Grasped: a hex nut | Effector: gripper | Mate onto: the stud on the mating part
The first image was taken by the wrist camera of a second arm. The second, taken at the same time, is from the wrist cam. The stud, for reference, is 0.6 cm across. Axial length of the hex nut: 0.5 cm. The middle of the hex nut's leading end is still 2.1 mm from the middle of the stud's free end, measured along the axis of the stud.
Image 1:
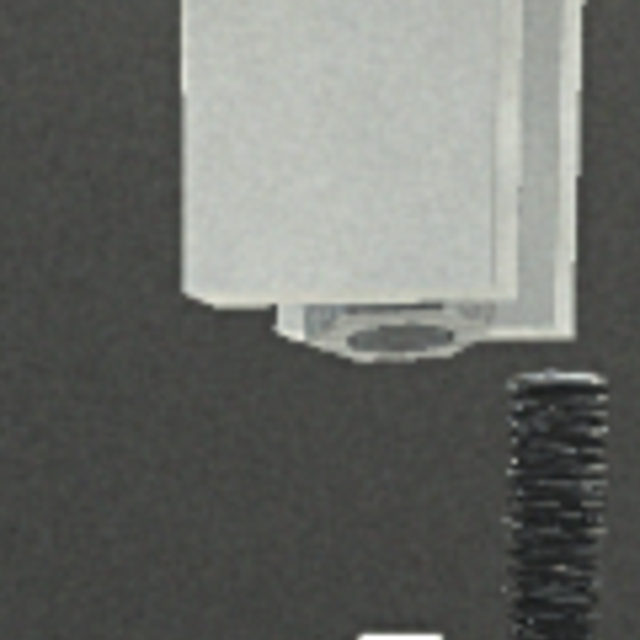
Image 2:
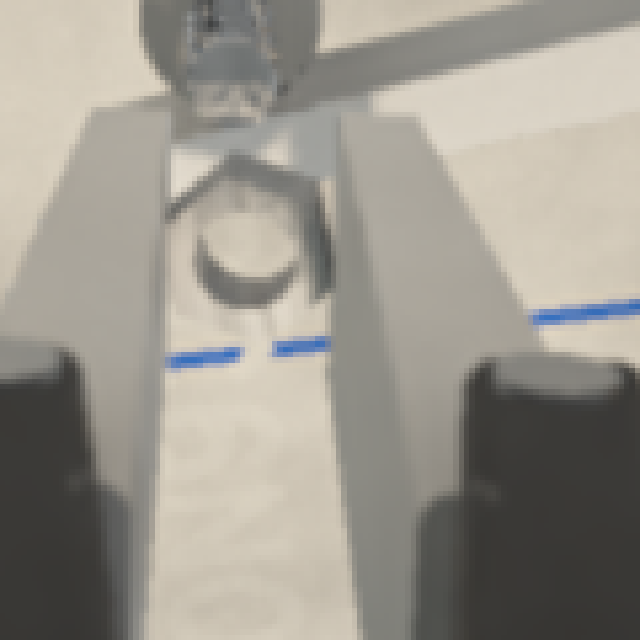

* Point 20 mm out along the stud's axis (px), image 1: x=566, y=20
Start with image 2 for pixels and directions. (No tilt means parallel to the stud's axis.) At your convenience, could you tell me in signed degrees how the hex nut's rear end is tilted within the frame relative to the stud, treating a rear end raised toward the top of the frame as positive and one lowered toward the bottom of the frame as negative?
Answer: -6°
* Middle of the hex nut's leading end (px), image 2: x=252, y=231
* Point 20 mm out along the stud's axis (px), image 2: x=231, y=161
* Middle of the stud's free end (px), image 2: x=230, y=82
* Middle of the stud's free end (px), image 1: x=558, y=377
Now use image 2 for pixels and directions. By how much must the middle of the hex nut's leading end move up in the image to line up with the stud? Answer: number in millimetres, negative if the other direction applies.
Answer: 9.0
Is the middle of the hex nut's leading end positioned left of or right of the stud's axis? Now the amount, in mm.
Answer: 1.5 mm right
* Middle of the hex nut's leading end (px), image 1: x=400, y=339
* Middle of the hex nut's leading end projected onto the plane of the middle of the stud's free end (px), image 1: x=400, y=375
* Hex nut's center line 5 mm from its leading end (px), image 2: x=244, y=261
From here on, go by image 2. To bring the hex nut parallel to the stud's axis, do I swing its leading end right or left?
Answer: Left
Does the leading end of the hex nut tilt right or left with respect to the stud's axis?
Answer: Right
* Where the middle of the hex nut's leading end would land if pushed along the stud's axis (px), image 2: x=252, y=222
